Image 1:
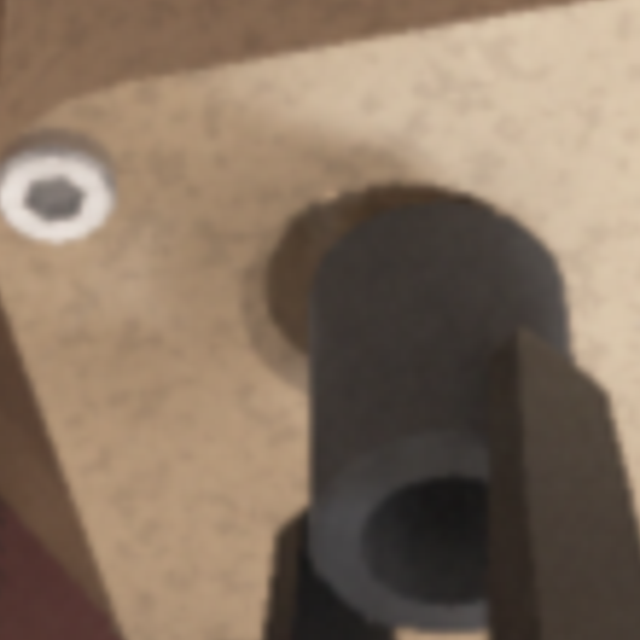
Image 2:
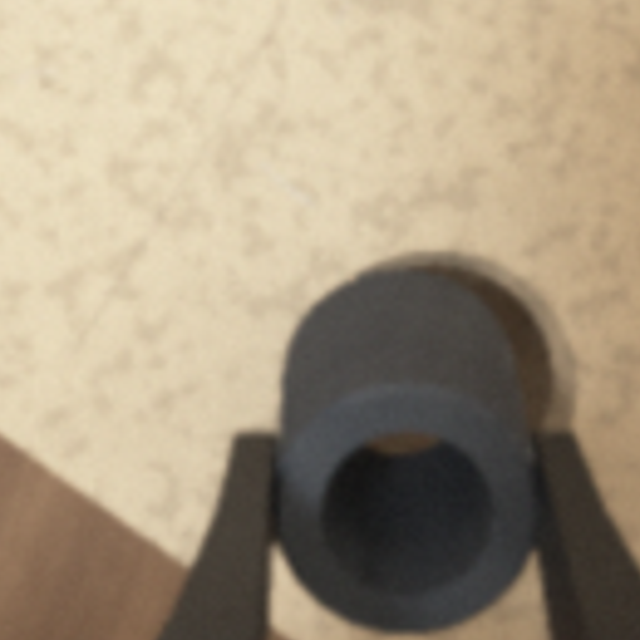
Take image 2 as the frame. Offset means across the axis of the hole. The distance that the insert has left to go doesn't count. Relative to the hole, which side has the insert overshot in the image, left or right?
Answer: Left
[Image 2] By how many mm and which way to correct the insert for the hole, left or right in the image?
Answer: 2 mm right
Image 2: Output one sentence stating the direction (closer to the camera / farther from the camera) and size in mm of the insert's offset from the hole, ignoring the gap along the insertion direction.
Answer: The insert is 1 mm closer to the camera.
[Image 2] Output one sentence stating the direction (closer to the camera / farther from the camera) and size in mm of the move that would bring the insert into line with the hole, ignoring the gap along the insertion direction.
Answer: Move it 1 mm farther from the camera.
